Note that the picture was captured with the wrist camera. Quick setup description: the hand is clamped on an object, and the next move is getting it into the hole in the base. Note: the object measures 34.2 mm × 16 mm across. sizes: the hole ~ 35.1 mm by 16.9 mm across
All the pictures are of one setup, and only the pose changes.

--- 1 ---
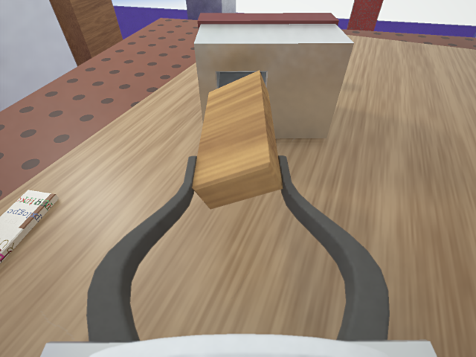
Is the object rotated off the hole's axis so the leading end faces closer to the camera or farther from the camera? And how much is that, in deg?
closer, 0.7°
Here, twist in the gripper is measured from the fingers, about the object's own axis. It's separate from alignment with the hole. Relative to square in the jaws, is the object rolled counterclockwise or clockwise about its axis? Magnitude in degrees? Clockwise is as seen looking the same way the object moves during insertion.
counterclockwise, 24.5°
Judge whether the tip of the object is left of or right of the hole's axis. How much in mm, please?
left, 1.9 mm
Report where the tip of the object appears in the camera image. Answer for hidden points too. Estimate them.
[238, 92]
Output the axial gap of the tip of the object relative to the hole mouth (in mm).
25.3 mm

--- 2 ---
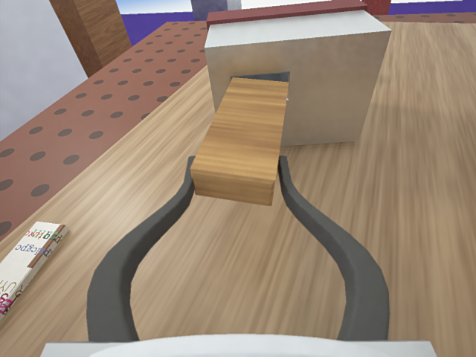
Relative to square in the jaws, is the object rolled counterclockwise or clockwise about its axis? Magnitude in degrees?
counterclockwise, 0.1°
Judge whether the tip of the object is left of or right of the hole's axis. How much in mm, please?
left, 0.2 mm
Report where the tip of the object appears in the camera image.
[260, 91]
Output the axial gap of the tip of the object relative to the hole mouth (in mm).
3.5 mm
